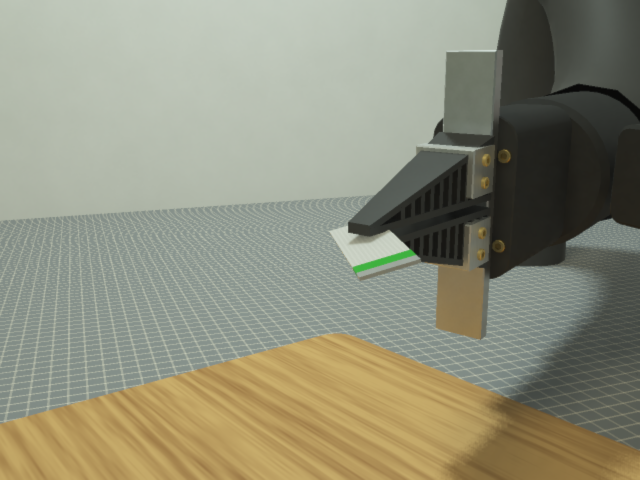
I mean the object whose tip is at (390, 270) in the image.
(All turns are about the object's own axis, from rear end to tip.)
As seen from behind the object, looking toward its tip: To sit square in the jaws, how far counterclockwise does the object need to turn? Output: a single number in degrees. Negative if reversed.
+14.5
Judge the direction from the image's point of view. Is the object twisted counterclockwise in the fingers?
Yes
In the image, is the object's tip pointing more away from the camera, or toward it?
Toward
